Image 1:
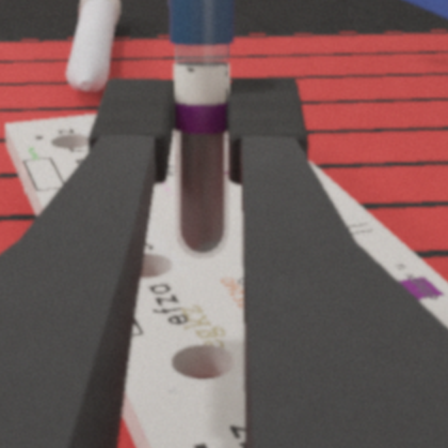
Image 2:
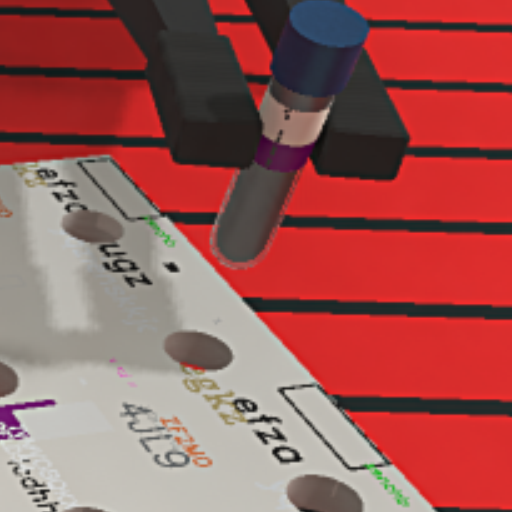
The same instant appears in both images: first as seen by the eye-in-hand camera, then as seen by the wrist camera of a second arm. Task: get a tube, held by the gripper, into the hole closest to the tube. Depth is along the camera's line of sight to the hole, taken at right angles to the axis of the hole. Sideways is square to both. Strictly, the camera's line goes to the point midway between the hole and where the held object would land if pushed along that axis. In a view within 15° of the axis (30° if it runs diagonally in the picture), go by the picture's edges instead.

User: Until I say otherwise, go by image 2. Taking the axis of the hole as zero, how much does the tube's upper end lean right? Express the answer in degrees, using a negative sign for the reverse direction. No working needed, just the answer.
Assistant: 4
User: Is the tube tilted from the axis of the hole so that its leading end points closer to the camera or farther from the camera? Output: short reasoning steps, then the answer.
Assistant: Leading end at [232, 260]
30 mm back along its center line: [300, 92]
If it were straight, that would be at [292, 69]
The difference has a component of 17.1 px closer to the camera
At about 3.4 px/mm, that's 17.1 / 3.4 = 5.0 mm
Its upper end leans asin(5.0 / 30) = 10° that way, so its leading end points farther from the camera
Final answer: Farther
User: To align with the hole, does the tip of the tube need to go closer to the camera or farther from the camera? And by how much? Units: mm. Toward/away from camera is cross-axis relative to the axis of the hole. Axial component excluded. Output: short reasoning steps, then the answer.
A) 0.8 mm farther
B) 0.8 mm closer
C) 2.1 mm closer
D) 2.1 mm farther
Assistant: Image 2: leading end at [232, 260], hole at [198, 350]
Image 1: leading end at [202, 257], hole at [202, 361]
Let g be the gap along the axis, d the offset away from image 2's camera, and s the offset to the right in image 2
s ≈ 0.8 mm
In image 2 it looks 13.4 mm out along the axis: 0.84 g + 0.54 d = 13.4
In image 1 it looks 15.7 mm out along the axis: 0.84 g - 0.5 d + 0.19 s = 15.7
Solving: g = 17.3 mm, d = -2.1 mm
Final answer: D
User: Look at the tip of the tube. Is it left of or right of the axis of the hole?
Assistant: Right
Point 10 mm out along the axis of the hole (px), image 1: [202, 305]
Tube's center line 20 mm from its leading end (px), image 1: [202, 129]
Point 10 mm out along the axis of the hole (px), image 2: [215, 294]
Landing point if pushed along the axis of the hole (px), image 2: [201, 358]
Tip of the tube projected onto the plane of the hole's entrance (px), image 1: [202, 354]
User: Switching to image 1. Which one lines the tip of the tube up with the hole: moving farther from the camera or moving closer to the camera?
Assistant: Closer
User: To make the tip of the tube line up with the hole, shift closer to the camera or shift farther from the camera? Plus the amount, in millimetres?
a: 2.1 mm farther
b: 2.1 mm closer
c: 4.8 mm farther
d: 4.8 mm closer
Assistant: b
